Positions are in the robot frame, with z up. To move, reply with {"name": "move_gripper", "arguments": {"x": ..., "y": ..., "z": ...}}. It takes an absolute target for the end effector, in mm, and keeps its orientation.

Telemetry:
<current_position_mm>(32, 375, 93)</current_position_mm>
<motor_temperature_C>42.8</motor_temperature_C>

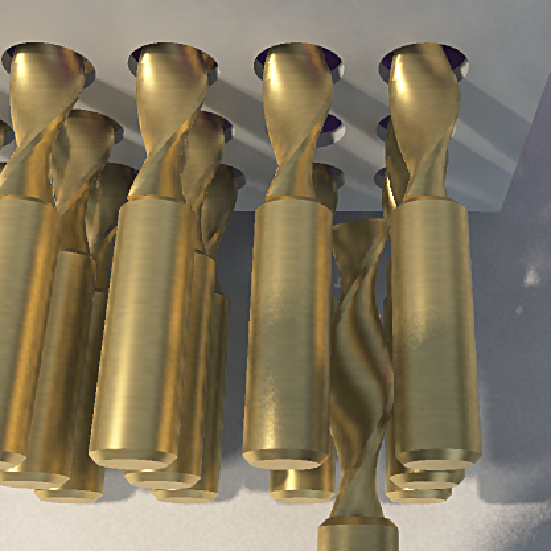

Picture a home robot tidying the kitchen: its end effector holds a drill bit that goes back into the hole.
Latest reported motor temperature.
42.8 C
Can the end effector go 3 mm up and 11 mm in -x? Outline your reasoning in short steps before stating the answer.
Now at (32, 375, 93)
Move by (-11, 0, 3)
x: 32 - 11 = 21
y: 375 + 0 = 375
z: 93 + 3 = 96
Final answer: {"name": "move_gripper", "arguments": {"x": 21, "y": 375, "z": 96}}
